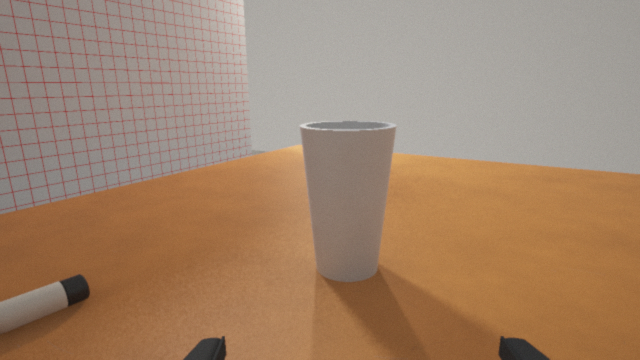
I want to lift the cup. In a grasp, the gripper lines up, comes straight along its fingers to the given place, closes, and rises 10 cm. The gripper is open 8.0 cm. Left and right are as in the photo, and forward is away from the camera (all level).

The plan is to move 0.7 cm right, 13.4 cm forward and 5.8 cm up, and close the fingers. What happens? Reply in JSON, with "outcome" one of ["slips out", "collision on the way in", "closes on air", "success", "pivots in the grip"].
{"outcome": "closes on air"}
